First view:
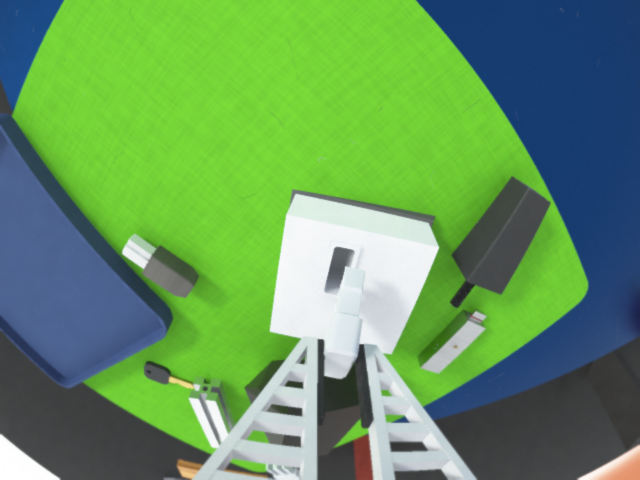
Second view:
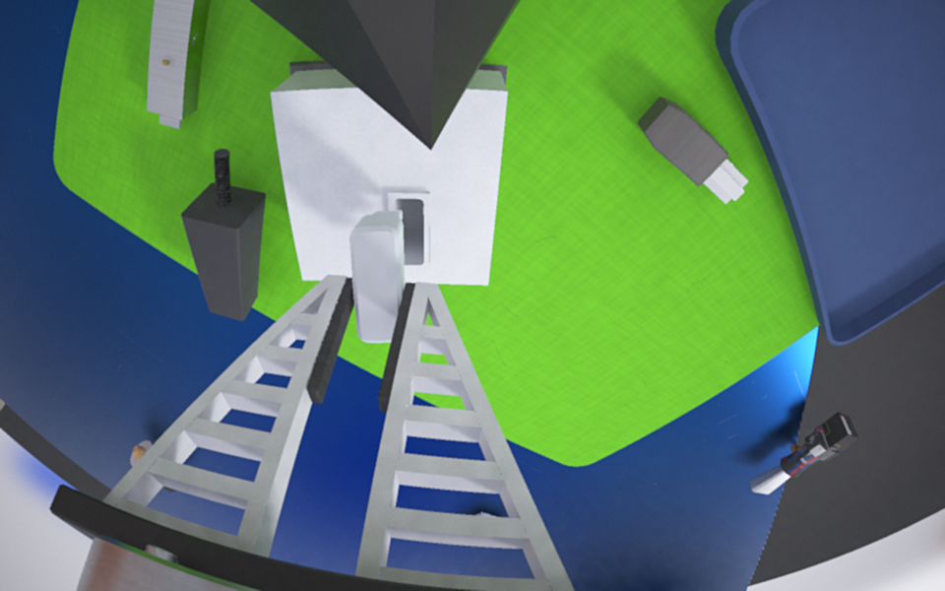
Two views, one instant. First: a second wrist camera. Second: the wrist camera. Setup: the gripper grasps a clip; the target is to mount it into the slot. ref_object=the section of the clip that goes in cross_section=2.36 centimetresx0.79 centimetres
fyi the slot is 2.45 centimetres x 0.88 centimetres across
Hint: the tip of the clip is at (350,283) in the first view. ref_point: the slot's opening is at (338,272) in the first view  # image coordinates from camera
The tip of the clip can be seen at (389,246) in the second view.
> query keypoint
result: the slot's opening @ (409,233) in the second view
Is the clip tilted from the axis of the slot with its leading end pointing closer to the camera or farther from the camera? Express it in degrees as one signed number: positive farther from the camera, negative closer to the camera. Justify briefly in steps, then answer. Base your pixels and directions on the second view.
Leading end at (389,246)
30 mm back along its center line: (379,279)
If it were straight, that would be at (376,316)
The difference has a component of 32.5 px closer to the camera
At about 3.08 px/mm, that's 32.5 / 3.08 = 10.6 mm
Its back end leans asin(10.6 / 30) = 21° that way, so its leading end points farther from the camera
So: 21
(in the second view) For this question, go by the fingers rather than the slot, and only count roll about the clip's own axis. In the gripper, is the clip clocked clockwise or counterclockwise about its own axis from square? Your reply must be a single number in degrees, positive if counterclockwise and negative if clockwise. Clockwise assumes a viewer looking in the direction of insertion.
4
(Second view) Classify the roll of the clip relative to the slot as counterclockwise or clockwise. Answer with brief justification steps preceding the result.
Across its leading end, its midline runs from (376,246) to (403,245)
Matched to the slot, that would run from (376,246) to (403,246)
So it's rolled about 2° counterclockwise
So: counterclockwise
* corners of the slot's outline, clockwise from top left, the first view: (334,245), (355,250), (342,296), (323,292)
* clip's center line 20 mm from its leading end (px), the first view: (343,326)
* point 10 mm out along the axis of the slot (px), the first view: (337,286)
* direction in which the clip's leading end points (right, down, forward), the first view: [0.19, -0.74, 0.65]
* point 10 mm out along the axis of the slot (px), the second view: (406,252)
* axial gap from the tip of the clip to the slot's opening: 6.6 mm
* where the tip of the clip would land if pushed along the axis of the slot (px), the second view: (392,233)
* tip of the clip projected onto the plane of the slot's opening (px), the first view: (351,274)
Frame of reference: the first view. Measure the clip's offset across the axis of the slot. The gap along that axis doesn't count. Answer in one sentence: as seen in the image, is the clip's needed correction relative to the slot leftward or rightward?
Its needed correction is leftward.
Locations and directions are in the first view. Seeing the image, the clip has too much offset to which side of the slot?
The right
